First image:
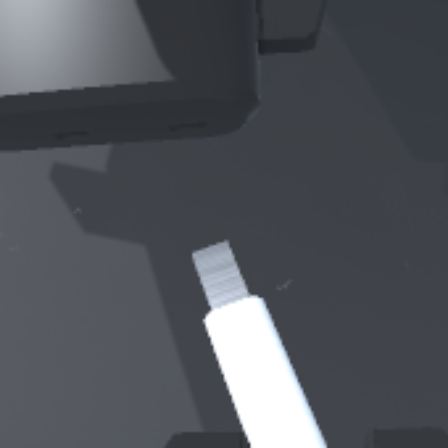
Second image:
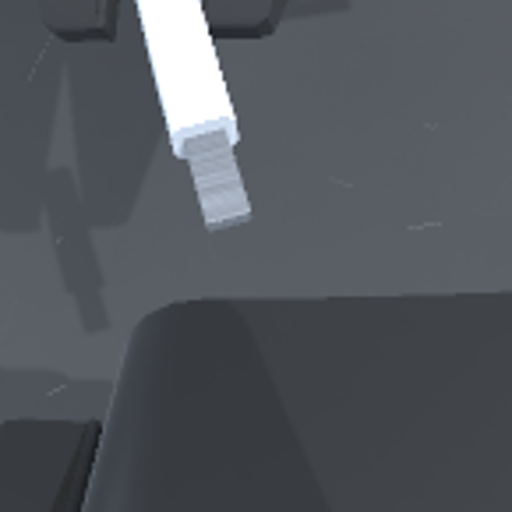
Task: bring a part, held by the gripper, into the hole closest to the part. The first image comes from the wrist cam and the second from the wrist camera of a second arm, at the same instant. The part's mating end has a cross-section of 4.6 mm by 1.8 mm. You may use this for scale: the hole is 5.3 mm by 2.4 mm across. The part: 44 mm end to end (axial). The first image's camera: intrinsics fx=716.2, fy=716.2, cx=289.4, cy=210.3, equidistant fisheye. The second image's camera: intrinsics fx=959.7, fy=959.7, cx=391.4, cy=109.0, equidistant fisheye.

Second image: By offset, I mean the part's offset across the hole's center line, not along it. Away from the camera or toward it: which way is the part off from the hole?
toward
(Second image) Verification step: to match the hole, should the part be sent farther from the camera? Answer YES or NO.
YES
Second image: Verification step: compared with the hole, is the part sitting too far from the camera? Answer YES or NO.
NO
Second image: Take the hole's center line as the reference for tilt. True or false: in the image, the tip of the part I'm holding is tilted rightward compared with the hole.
True
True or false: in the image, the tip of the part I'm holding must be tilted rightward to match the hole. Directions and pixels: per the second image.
False
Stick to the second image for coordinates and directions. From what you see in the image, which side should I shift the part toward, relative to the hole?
The right
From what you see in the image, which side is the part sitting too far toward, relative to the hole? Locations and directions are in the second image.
The left
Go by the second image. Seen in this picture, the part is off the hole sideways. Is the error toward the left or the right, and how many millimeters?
Toward the left, 4 mm
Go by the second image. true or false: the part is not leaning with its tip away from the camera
false
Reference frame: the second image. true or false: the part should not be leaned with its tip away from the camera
true
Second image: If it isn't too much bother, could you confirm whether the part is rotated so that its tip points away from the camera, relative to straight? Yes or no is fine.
Yes
